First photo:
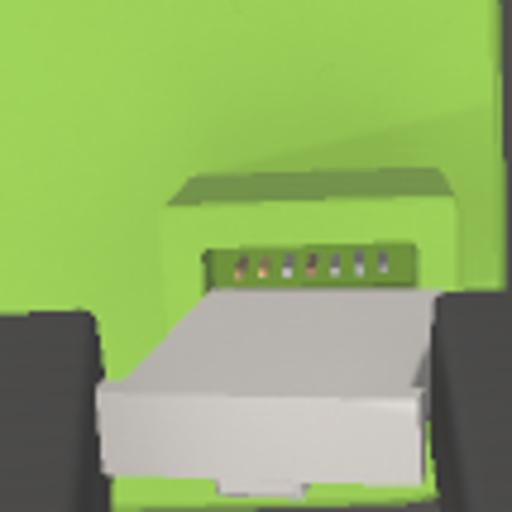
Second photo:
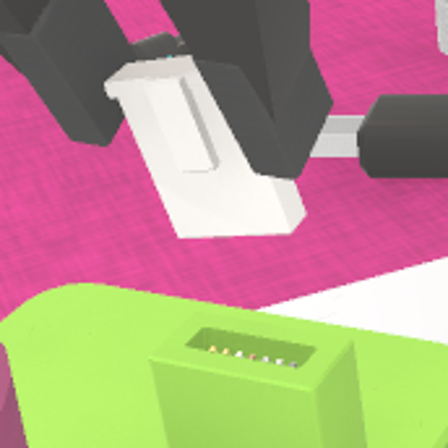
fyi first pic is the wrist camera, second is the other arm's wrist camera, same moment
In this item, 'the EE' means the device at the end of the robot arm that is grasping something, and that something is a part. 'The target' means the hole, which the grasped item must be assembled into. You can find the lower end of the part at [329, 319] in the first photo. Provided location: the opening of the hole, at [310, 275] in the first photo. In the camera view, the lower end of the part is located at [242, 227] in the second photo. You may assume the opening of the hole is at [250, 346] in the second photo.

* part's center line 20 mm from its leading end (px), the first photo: [261, 425]
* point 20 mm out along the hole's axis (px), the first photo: [302, 327]
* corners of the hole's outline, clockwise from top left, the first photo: [201, 249], [417, 241], [418, 301], [204, 309]
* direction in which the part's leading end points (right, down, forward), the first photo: [0.24, -0.31, 0.92]
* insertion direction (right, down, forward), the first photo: [0.07, -0.23, 0.97]
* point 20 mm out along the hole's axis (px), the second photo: [226, 209]
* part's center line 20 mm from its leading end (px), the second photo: [182, 81]
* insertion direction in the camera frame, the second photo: [0.10, 0.87, 0.48]
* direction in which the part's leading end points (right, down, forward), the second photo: [0.30, 0.83, 0.46]
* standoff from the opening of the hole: 18 mm
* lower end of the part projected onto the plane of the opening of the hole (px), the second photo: [262, 349]
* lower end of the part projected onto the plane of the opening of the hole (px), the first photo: [332, 274]
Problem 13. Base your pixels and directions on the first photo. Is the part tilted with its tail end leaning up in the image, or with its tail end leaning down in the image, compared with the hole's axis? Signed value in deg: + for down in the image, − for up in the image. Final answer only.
6
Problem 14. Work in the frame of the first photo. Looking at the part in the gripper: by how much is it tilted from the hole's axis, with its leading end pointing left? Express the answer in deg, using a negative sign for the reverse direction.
-10
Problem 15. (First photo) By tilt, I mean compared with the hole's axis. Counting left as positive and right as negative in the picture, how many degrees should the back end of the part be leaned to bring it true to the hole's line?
-10°
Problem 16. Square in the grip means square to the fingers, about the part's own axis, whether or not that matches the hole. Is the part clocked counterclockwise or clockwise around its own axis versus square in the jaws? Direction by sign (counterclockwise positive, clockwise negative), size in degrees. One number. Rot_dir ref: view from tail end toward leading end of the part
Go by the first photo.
1
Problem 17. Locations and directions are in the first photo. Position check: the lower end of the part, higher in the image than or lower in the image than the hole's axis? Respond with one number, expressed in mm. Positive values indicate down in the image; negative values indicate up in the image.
0
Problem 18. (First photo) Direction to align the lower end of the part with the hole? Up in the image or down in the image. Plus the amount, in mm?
0 mm
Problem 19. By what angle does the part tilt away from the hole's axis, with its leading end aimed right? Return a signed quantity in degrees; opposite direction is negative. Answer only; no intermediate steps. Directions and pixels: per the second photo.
11
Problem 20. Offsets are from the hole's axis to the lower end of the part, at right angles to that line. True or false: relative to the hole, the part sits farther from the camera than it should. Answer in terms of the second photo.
False
